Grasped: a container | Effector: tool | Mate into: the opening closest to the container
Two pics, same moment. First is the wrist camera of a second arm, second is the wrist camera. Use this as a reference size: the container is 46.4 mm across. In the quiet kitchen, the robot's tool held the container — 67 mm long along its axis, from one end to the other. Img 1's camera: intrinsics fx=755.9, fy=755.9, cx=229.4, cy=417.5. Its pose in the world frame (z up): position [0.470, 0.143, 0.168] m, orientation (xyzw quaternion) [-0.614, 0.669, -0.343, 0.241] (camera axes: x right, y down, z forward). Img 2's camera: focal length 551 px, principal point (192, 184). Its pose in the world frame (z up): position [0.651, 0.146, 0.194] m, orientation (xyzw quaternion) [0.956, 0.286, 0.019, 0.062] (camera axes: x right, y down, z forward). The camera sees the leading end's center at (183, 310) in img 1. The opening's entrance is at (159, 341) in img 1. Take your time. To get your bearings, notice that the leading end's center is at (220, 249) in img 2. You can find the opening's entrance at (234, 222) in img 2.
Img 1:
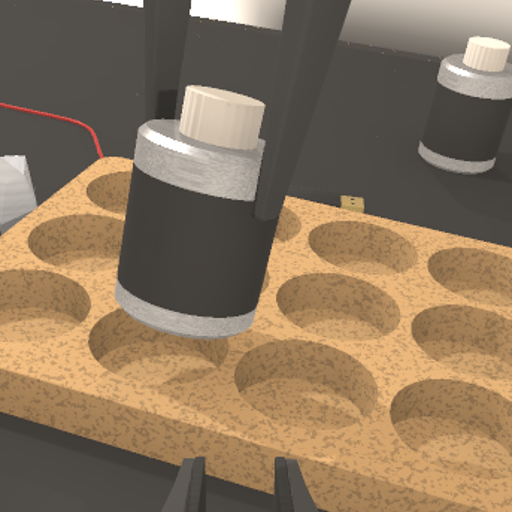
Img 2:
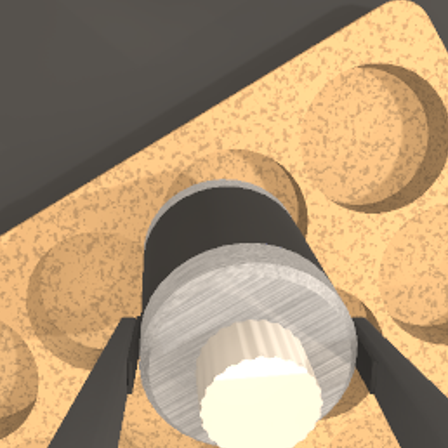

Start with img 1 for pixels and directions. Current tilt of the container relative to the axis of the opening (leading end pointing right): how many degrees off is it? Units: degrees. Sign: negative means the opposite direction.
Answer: -7

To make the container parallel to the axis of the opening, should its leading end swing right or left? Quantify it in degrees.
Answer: 7° right

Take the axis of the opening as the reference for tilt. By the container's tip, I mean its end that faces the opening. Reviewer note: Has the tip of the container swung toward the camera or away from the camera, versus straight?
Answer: The tip has swung 10° toward the camera.

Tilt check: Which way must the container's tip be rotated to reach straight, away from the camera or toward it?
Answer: The tip must be rotated 10° away from the camera.

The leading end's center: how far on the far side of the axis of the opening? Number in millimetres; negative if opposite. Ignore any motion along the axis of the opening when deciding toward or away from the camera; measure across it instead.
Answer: 0
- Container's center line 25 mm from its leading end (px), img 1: (198, 237)
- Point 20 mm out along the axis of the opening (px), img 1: (161, 290)
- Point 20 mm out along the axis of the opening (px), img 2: (239, 236)
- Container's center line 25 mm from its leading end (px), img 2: (231, 292)
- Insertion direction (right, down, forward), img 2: [0.00, -0.13, 0.99]
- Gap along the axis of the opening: 13 mm
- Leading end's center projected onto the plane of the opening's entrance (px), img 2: (218, 239)
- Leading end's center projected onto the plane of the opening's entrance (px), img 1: (181, 343)
